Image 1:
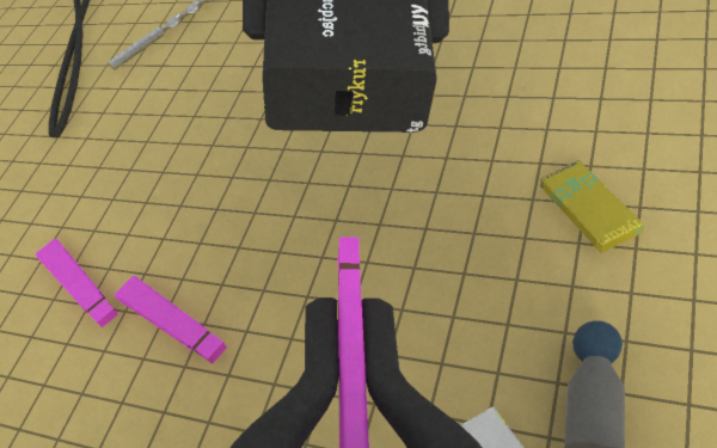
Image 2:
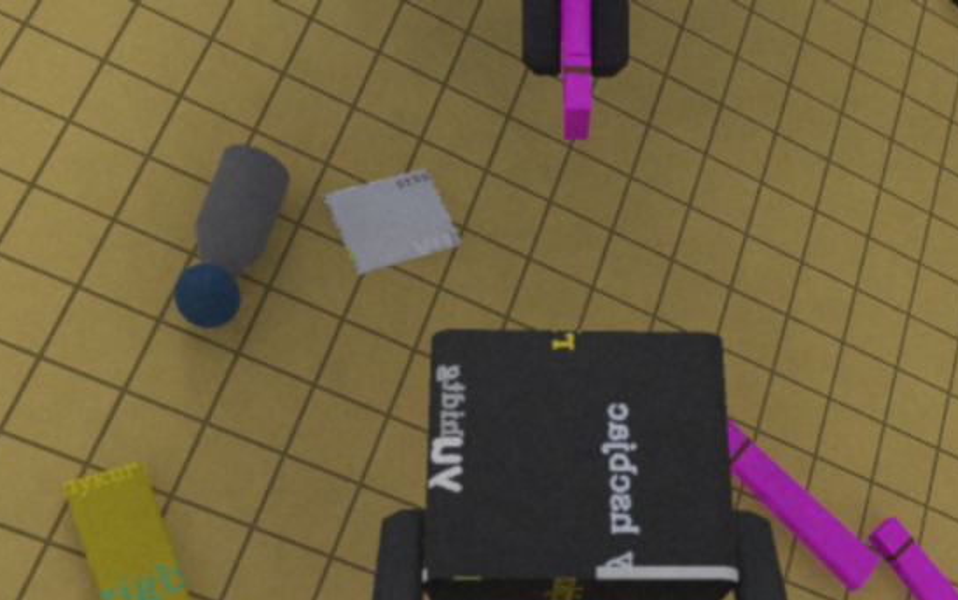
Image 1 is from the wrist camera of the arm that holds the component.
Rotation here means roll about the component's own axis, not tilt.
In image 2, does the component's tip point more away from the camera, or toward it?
toward
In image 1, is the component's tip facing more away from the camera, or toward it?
away
